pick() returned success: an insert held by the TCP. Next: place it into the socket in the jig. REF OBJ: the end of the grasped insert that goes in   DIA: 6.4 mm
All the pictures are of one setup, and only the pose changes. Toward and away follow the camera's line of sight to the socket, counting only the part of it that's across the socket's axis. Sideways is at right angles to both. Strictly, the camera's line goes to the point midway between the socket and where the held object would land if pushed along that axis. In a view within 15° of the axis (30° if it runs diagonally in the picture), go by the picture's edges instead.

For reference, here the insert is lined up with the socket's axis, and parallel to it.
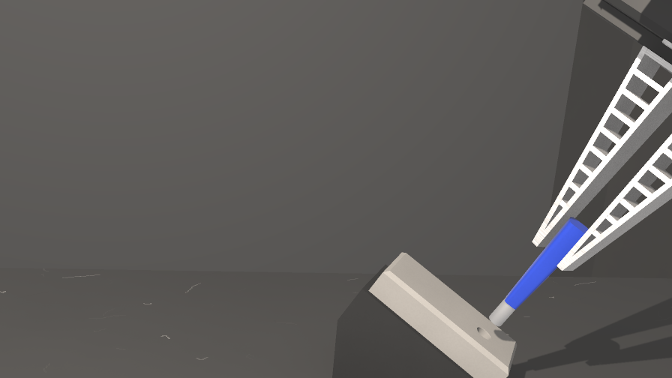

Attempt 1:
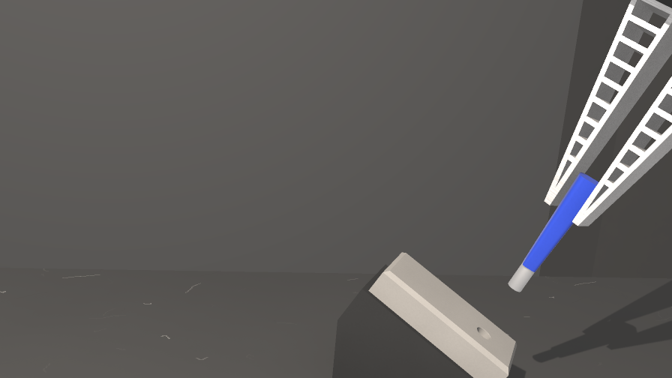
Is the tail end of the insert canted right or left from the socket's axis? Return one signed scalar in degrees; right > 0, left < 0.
-6

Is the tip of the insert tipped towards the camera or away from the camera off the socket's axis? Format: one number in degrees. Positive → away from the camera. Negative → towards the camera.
-1

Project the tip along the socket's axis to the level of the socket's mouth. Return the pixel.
(478, 327)

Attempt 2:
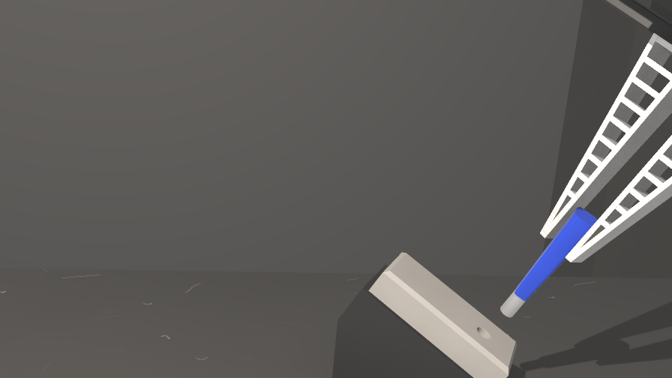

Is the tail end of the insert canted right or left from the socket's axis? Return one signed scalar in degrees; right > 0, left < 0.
-1

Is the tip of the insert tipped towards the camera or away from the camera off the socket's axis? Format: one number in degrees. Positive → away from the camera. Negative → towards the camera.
7

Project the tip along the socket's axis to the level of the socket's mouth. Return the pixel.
(487, 333)

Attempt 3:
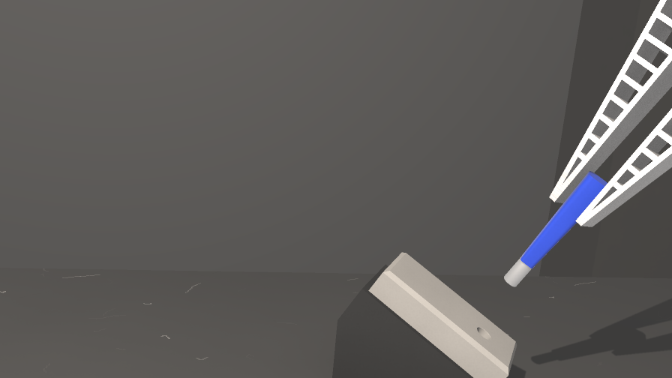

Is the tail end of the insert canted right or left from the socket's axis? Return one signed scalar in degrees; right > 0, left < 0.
0

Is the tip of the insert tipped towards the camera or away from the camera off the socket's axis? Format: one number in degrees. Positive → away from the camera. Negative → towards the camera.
0

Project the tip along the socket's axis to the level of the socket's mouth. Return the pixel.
(469, 327)

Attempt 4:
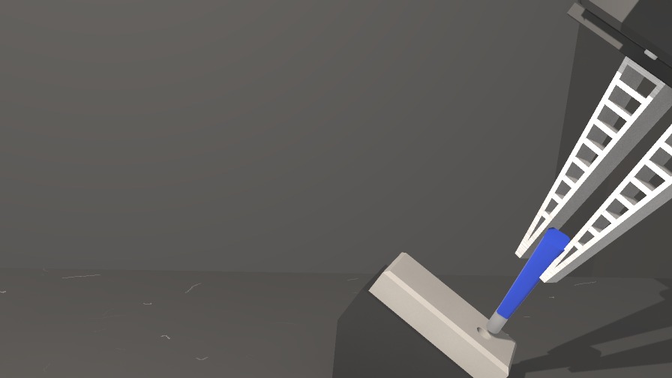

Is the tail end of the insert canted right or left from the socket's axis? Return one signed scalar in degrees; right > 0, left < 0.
-5

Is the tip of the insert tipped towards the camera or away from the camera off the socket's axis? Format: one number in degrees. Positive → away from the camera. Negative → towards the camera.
16

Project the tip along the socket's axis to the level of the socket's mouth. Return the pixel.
(488, 332)

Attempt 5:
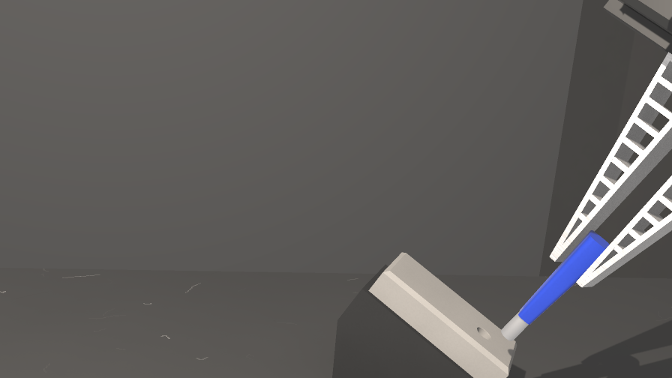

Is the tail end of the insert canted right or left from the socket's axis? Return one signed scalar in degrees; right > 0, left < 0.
2

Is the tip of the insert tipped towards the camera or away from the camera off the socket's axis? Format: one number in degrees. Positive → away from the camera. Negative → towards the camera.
0

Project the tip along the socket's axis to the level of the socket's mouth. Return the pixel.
(491, 352)

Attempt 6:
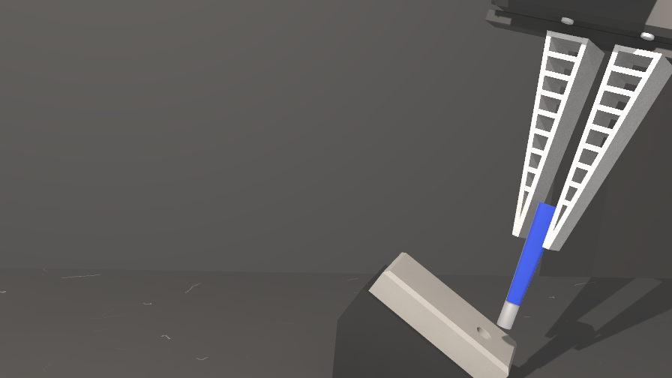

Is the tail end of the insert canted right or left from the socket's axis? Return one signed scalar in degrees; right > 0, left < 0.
-20

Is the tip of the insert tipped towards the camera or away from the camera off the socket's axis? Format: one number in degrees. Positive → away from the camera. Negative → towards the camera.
-9

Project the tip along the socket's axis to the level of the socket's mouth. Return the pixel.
(491, 340)

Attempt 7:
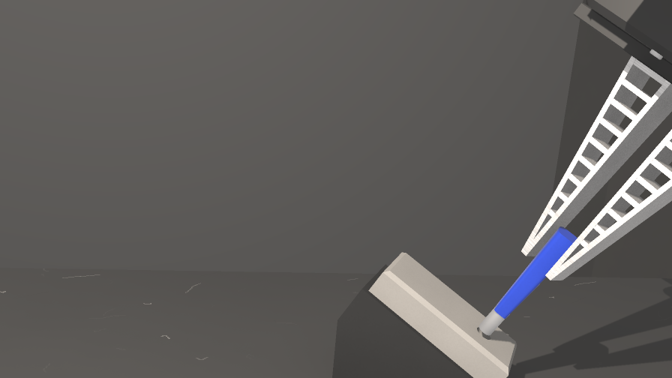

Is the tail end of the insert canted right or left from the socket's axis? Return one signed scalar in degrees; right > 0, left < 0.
0

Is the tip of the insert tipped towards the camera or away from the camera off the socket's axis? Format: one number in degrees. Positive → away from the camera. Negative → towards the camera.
0

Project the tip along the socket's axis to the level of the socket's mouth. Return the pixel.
(481, 333)
